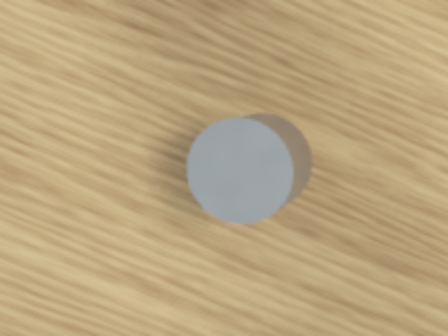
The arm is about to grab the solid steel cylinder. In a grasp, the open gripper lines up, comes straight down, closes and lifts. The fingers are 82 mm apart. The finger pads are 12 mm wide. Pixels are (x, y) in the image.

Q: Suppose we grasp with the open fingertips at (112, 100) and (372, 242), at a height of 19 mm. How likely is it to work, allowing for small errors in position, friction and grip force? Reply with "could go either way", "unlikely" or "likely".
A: likely
